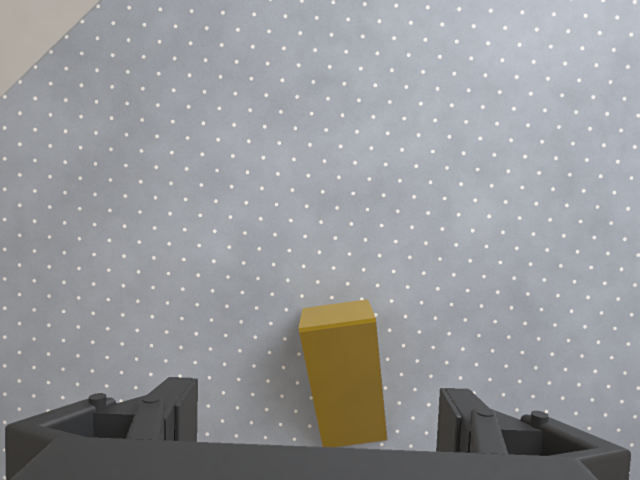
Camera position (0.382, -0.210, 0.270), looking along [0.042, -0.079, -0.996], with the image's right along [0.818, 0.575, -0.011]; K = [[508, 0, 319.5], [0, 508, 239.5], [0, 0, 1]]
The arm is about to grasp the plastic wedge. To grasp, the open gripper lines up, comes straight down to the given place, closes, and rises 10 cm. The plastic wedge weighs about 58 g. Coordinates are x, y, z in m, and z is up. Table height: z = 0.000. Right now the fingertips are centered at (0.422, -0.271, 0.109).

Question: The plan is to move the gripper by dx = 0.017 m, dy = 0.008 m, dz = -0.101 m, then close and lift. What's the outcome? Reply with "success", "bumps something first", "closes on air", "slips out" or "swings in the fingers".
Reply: success

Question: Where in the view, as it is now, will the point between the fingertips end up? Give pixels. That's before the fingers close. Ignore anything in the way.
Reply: (355, 339)

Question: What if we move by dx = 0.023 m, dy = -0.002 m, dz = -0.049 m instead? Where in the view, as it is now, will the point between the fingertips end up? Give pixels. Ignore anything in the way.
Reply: (359, 400)

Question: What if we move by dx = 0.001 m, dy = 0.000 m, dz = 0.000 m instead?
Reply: (318, 417)

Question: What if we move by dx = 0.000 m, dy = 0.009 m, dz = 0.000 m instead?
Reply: (332, 395)

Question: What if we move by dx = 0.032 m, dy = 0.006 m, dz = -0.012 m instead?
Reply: (401, 437)
